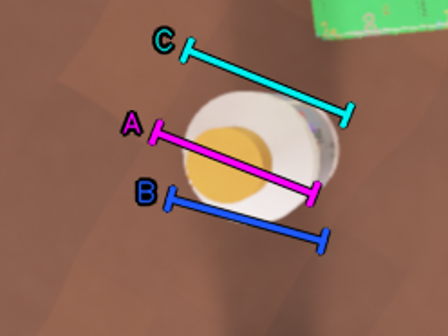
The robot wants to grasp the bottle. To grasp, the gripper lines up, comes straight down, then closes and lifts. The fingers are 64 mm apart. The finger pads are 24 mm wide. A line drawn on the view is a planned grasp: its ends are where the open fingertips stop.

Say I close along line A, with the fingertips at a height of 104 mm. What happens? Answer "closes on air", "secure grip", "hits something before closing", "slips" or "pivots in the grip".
secure grip
